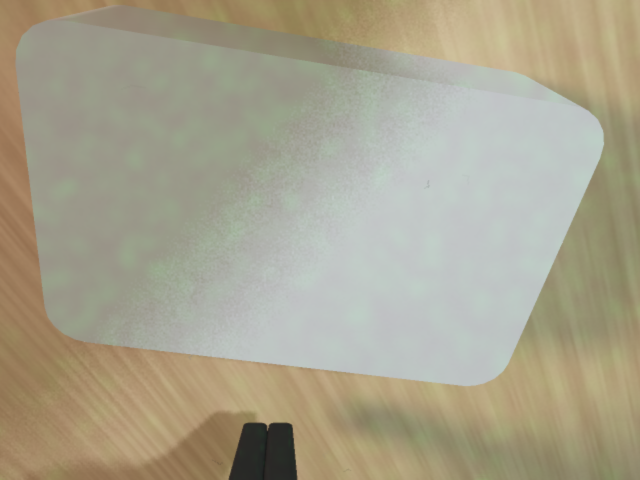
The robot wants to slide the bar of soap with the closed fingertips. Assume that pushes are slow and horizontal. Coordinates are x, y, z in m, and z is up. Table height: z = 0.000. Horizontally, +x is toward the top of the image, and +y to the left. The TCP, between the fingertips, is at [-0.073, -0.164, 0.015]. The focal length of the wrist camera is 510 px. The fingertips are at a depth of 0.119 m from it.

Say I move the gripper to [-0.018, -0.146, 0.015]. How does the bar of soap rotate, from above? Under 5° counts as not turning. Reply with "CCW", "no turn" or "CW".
CW
